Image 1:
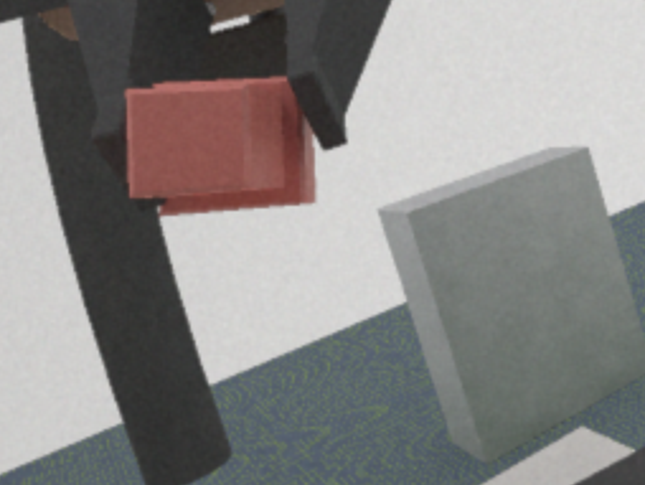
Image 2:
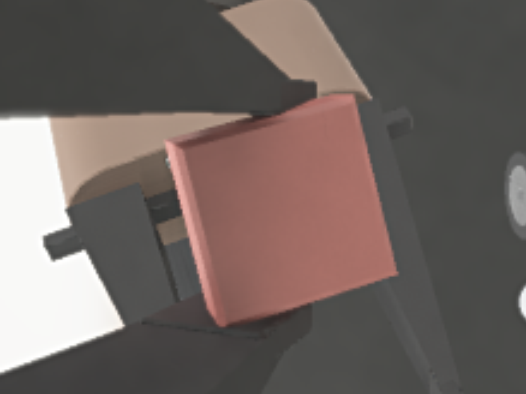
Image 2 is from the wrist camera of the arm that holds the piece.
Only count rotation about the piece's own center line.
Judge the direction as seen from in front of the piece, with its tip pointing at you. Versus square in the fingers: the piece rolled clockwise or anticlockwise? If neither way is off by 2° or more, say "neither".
Clockwise
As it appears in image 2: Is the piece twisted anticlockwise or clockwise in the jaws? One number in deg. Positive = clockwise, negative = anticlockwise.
-16
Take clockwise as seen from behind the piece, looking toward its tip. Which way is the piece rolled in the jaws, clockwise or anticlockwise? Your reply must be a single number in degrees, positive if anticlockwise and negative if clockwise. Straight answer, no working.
16
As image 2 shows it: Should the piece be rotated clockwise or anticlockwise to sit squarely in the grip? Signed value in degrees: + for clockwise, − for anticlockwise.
16
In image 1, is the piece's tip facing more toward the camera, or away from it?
Toward
